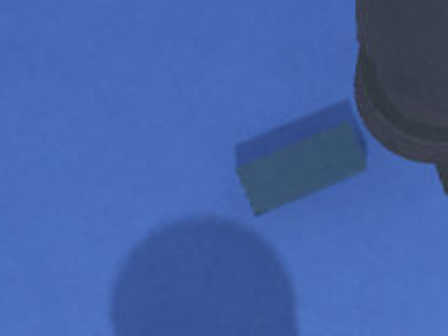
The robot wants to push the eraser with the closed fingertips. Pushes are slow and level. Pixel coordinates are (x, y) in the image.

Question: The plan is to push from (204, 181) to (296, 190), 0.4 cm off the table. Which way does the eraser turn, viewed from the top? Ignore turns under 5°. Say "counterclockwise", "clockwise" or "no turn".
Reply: counterclockwise
